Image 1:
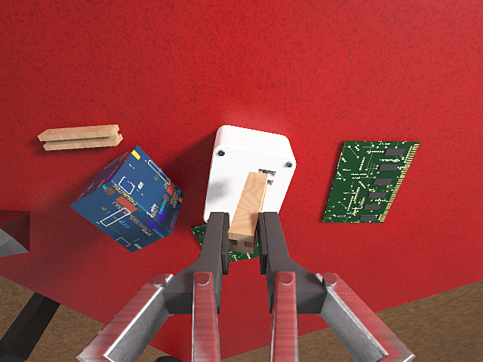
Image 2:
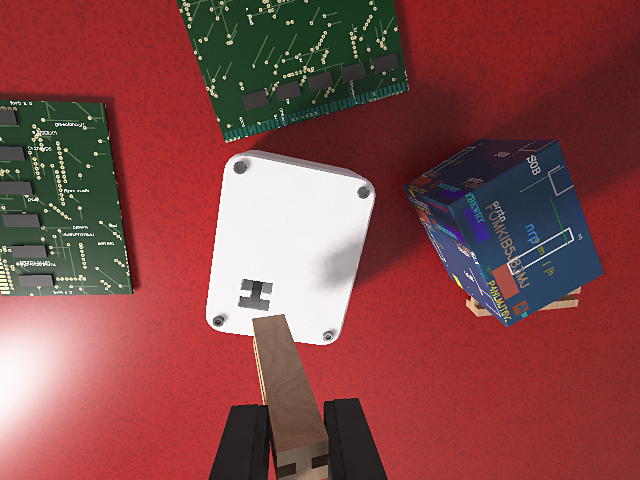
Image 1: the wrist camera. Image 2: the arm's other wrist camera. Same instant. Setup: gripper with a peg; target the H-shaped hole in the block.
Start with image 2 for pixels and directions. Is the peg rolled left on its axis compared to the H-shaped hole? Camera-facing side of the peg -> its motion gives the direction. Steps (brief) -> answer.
Across its tip, its midline runs from (252, 332) to (284, 327)
Matched to the H-shaped hole, that would run from (252, 329) to (284, 330)
So it's rolled about 12° left
Final answer: yes
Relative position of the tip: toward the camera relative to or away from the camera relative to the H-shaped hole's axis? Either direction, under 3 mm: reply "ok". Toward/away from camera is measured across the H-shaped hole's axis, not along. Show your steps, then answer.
Image 2: tip at (268, 330), H-shaped hole at (255, 295)
Image 1: tip at (258, 180), H-shaped hole at (265, 177)
Let g be the gap along the axis, d the offset away from image 2's camera, and s the offset to the right in image 2
s ≈ 6.9 mm
In image 2 it looks 11.4 mm out along the axis: 0.45 g + 0.89 d - 0.05 s = 11.4
In image 1 it looks 1.2 mm out along the axis: 0.57 g - 0.77 d - 0.27 s = 1.2
Solving: g = 13.8 mm, d = 6.2 mm
Final answer: away
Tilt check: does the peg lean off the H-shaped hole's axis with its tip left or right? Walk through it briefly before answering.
Tip at (268, 330)
50 mm back along its center line: (300, 452)
If it were straight, that would be at (255, 454)
The difference has a component of 45.2 px right
At about 4.45 px/mm, that's 45.2 / 4.45 = 10.2 mm
Its rear end leans asin(10.2 / 50) = 12° that way, so its tip points left
Final answer: left
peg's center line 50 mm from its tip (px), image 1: (242, 238)
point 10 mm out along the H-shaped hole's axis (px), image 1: (266, 186)
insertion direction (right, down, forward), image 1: [0.00, -0.58, 0.82]
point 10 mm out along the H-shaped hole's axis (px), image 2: (253, 307)
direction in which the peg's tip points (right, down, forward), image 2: [-0.28, -0.32, 0.91]
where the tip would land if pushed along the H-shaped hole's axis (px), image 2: (270, 311)
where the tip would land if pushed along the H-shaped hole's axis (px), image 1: (257, 168)
